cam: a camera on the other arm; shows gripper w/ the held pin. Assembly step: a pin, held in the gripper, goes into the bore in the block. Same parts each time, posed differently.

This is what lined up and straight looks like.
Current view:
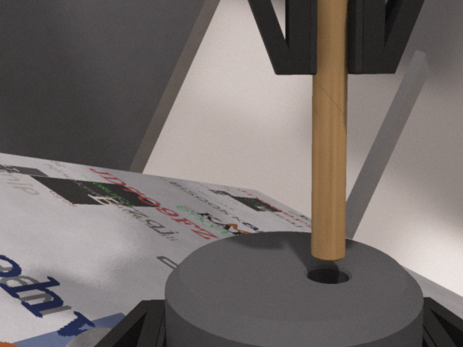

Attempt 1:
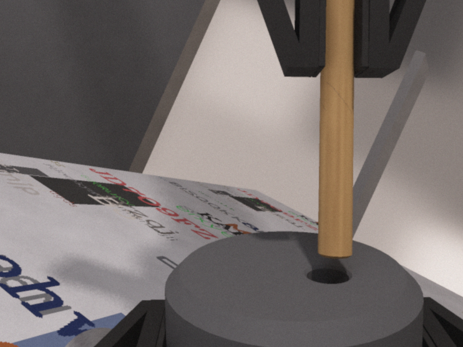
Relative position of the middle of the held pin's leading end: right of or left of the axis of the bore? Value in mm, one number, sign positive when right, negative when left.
1.1

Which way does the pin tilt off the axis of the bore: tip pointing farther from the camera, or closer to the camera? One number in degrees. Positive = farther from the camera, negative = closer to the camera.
-9
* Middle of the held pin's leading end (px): [334, 255]
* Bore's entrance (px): [327, 273]

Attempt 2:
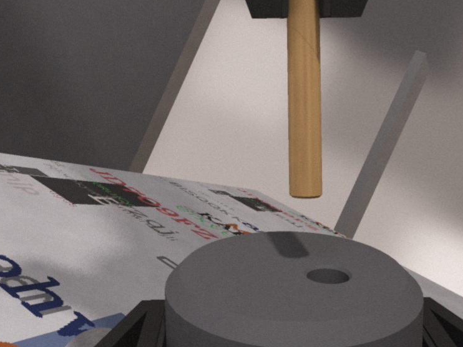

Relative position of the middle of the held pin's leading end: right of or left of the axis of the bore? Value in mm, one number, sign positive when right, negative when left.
-3.6

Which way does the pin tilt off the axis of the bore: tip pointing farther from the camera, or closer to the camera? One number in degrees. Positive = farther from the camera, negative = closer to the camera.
-7
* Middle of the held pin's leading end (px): [305, 196]
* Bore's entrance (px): [327, 273]

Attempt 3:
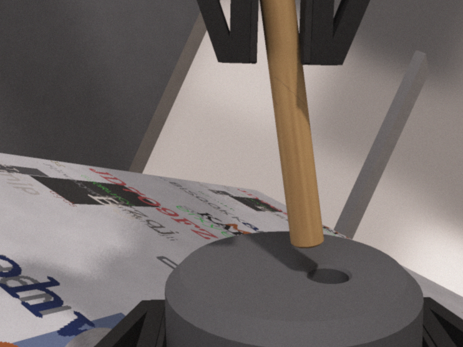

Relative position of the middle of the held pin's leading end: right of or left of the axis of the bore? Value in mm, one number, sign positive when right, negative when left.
-3.2

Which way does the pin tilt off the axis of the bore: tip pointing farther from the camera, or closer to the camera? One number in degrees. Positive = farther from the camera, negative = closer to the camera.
1
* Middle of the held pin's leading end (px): [307, 243]
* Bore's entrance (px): [327, 273]
